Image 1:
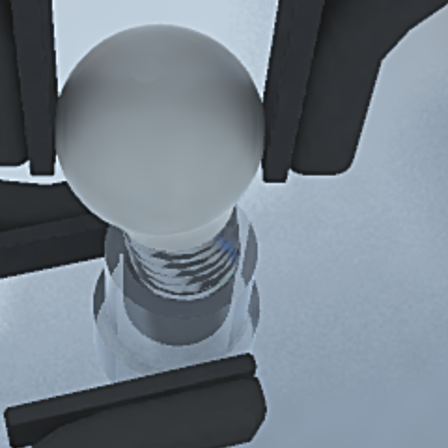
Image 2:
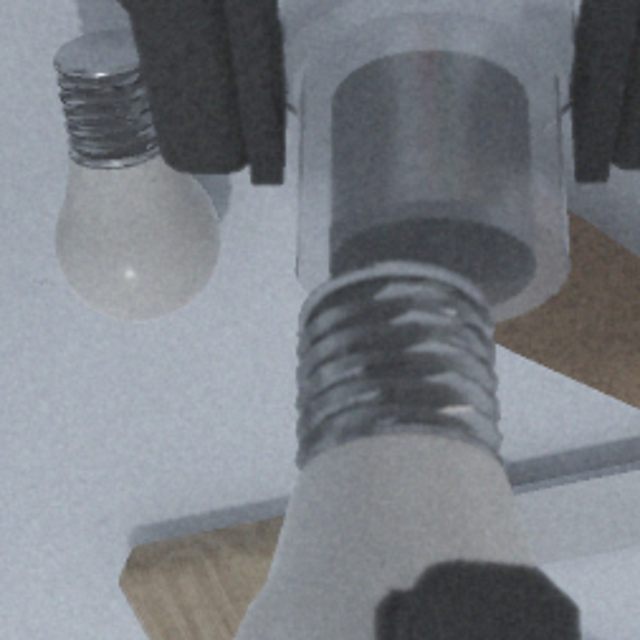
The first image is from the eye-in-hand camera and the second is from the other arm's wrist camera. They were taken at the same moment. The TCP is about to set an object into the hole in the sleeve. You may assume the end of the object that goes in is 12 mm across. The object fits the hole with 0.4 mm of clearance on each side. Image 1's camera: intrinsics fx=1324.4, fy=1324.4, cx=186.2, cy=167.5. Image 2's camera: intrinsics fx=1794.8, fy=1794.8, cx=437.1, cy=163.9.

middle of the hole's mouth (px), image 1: (181,248)
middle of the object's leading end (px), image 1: (186,253)
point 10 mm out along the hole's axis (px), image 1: (185,202)
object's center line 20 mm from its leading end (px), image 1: (165,156)
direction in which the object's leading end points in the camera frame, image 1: [0.10, 0.51, 0.85]
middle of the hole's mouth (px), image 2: (432,269)
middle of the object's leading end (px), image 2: (394,314)
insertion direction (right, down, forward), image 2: [-0.02, -0.85, 0.53]
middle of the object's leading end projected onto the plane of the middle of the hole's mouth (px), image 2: (394,269)
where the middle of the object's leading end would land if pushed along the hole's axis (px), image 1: (185,266)
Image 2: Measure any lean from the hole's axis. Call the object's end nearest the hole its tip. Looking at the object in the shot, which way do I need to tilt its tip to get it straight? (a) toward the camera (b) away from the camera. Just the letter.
a
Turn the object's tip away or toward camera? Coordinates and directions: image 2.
toward
